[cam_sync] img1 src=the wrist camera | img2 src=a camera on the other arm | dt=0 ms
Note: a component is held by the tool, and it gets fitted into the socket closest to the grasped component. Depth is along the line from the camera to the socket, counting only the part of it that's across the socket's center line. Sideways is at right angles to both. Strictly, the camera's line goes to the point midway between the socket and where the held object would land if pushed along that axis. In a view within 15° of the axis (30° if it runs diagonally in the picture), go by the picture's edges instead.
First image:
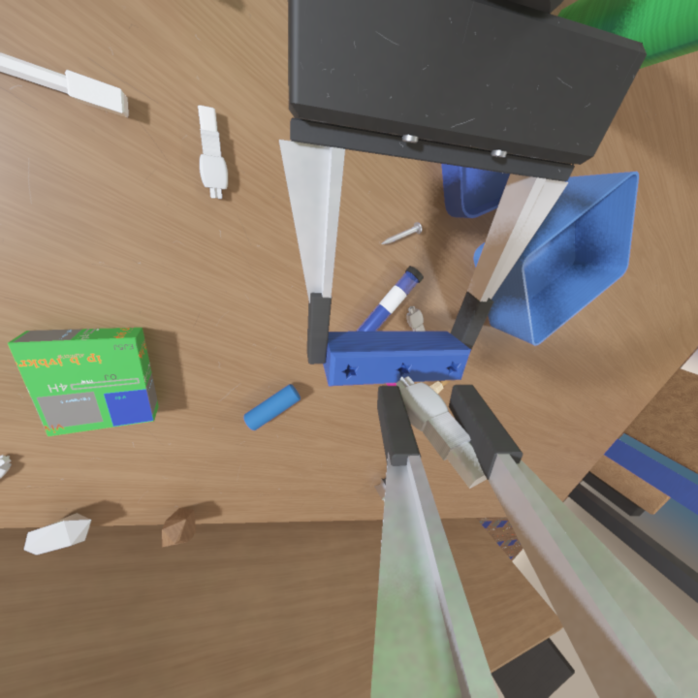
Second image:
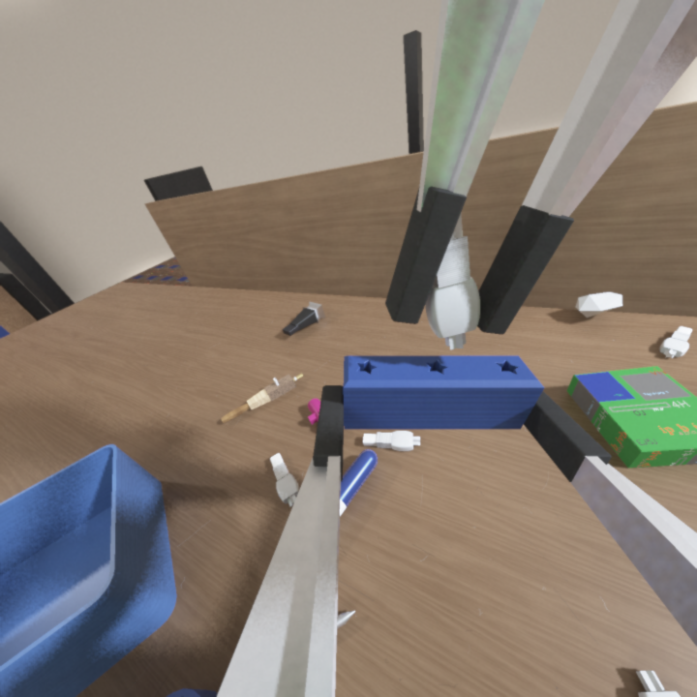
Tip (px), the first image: [402, 381]
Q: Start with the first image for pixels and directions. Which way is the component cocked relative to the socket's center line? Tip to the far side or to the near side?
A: Near side
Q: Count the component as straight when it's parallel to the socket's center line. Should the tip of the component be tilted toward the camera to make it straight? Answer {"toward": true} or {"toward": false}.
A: {"toward": false}
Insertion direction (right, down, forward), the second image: [0.00, 0.81, 0.59]
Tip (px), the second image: [456, 345]
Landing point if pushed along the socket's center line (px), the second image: [450, 367]
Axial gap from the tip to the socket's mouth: 10.3 mm
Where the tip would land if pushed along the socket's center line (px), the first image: [394, 369]
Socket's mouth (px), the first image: [404, 369]
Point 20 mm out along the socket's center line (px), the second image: [447, 323]
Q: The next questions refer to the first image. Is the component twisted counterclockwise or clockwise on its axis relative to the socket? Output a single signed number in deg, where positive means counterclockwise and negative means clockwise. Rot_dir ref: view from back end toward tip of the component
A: 4.4
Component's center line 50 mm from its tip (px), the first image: [481, 479]
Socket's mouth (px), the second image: [436, 366]
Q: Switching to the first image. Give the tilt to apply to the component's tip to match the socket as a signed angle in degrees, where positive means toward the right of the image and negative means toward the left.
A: +4.3°
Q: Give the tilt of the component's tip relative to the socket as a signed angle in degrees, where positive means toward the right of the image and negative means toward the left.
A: -4.3°
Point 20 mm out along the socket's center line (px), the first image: [421, 393]
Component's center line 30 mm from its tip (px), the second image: [447, 265]
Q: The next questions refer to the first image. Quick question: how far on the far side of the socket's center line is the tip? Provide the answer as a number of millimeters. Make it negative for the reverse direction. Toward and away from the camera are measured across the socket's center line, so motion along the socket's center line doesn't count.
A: -3.4
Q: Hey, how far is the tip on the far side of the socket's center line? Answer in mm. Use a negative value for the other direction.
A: -3.4
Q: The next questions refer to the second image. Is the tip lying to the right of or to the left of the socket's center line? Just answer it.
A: Right
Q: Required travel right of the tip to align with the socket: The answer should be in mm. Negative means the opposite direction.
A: -4.8
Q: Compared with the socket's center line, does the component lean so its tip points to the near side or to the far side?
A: Near side
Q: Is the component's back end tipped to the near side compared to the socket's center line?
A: No
